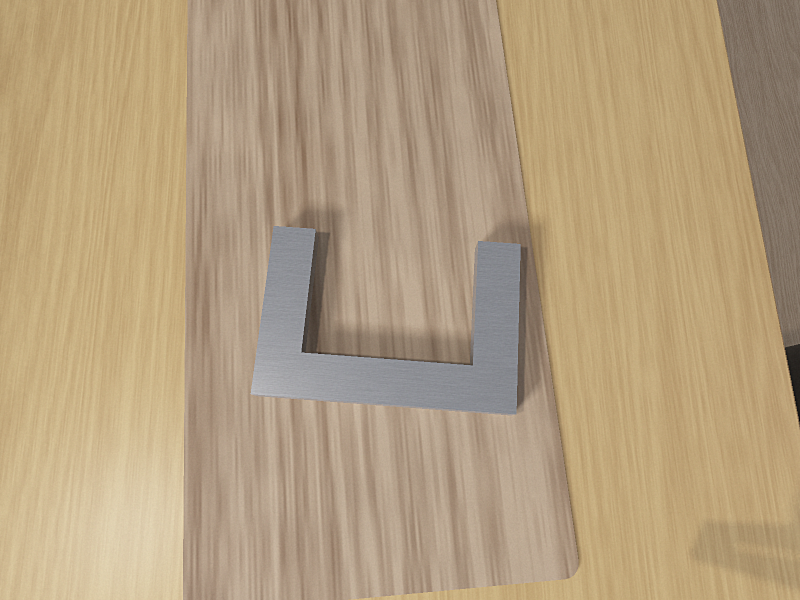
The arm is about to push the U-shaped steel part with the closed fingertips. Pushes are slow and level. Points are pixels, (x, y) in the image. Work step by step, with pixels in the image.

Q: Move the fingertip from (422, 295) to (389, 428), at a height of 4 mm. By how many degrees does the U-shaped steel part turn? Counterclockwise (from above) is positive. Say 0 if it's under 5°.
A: Center of mass: (388, 339)
Looking along the push, its line passes 12 mm left of the center of mass.
Pushing on the left turns it clockwise.
Answer: -25
